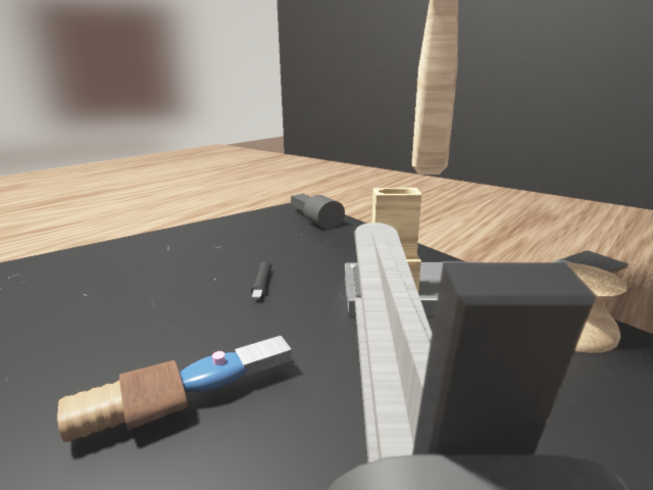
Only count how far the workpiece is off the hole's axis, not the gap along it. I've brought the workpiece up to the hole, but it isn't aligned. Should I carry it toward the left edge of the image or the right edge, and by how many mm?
The left edge, 15.0 mm
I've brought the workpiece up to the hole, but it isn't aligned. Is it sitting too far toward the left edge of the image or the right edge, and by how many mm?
The right edge, 15.0 mm
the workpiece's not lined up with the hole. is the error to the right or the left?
to the right
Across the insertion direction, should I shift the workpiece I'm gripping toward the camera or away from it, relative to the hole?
I should shift it away from the camera.
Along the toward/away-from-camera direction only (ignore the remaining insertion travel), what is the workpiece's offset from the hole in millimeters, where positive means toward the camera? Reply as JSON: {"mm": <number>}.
{"mm": 9.4}
